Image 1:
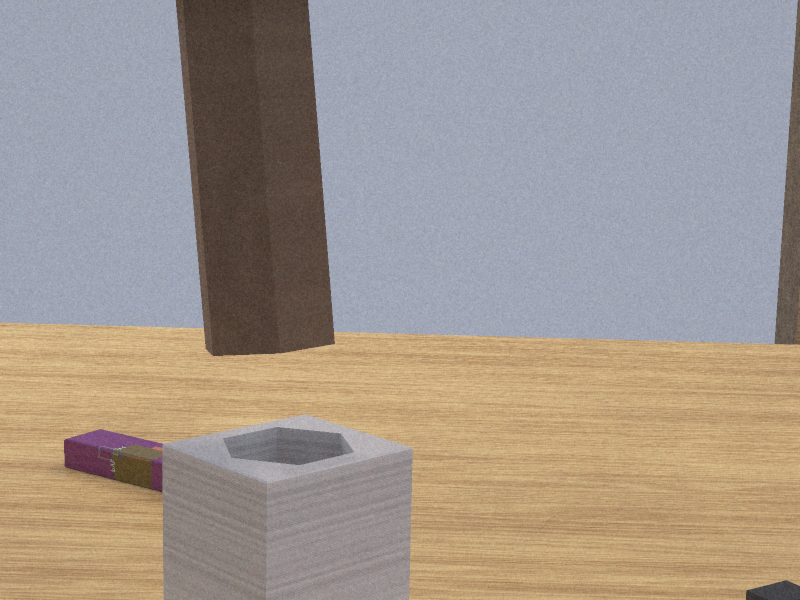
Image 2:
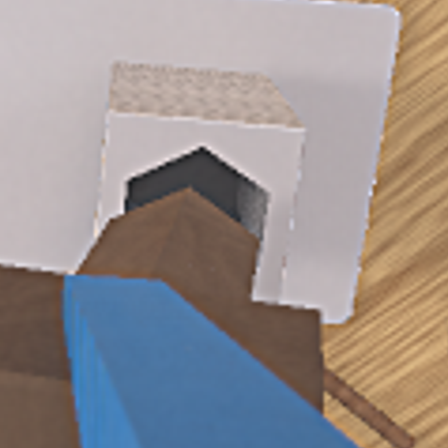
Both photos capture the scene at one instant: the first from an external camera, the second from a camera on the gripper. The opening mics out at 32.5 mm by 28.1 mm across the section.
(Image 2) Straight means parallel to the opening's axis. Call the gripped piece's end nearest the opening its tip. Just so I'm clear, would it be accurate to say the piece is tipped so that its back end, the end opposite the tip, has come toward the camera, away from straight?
Yes
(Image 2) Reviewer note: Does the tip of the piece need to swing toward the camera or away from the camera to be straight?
The tip needs to swing 2° toward the camera.
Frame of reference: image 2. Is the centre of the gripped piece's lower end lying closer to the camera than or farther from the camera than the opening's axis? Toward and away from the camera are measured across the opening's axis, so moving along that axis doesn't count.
farther
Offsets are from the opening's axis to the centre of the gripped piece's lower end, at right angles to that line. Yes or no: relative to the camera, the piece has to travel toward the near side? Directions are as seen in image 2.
Yes
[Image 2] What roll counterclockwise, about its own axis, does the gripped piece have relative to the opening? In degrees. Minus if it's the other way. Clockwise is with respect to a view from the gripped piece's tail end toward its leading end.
0
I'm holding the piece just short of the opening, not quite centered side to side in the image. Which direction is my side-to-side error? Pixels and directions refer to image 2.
Leftward.
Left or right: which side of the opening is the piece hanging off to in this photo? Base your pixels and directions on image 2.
left
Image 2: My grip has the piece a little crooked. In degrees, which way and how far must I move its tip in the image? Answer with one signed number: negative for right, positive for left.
8°
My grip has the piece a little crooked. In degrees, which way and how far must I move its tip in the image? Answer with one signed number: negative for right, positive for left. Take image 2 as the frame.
8°
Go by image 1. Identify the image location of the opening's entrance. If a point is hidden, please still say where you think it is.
x=287, y=445
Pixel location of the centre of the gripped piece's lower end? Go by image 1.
x=269, y=346
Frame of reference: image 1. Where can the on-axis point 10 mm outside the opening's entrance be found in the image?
x=288, y=403
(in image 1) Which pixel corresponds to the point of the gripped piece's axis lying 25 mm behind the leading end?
x=260, y=237
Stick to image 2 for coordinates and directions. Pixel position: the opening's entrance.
x=192, y=225
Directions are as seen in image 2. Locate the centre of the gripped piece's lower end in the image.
x=178, y=270
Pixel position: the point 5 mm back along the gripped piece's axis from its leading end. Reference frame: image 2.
x=175, y=277
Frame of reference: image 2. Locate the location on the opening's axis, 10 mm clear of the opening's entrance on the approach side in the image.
x=195, y=238
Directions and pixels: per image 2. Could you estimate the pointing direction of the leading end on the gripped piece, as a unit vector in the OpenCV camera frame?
[0.27, -0.28, 0.92]
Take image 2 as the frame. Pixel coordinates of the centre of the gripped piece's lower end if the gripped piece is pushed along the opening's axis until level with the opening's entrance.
x=174, y=237
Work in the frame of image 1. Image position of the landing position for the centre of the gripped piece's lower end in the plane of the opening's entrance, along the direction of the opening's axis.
x=268, y=444
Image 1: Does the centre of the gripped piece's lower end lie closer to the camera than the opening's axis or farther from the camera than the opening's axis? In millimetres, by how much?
0.8 mm farther
